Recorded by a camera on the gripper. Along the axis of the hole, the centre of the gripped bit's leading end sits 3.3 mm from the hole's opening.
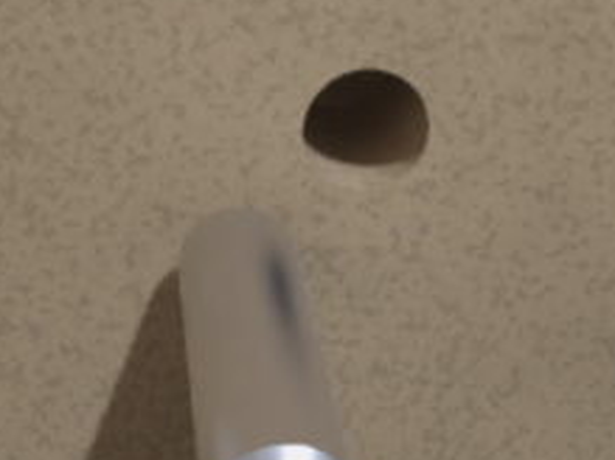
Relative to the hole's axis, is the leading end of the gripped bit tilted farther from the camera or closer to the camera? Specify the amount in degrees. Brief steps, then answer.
If it were straight, the gripped bit would be seen about 22° from end-on
It's seen about 23° from end-on
Its tail end leans 23 - 22 = 1° farther from the camera, so its leading end points closer to the camera
Answer: Closer, 1°

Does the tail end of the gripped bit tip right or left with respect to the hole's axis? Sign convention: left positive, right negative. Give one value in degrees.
-1

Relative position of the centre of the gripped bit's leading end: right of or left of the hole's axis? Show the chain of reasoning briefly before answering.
Leading end at [237, 258], hole at [365, 130]
Gap along the axis ≈ 3.3 mm
Pushed straight in, it lands at [235, 245]
Its miss has a component of 154.9 px left
Scale that way ≈ 11.49 px/mm
Offset = 154.9 / 11.49 = 13.5 mm
Answer: Left

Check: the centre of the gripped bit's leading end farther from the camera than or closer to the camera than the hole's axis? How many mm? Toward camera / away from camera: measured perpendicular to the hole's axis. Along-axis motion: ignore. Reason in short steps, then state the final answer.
Leading end at [237, 258], hole at [365, 130]
Gap along the axis ≈ 3.3 mm
Pushed straight in, it lands at [235, 245]
Its miss has a component of 77.6 px farther from the camera
Scale that way ≈ 10.72 px/mm
Offset = 77.6 / 10.72 = 7.2 mm
Answer: Farther, 7.2 mm
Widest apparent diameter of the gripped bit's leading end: 96 px
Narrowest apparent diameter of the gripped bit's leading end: 88 px
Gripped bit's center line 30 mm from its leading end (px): [266, 418]
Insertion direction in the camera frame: [0.00, -0.42, 0.91]
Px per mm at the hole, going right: 11.7
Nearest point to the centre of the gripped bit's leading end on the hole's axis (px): [370, 142]
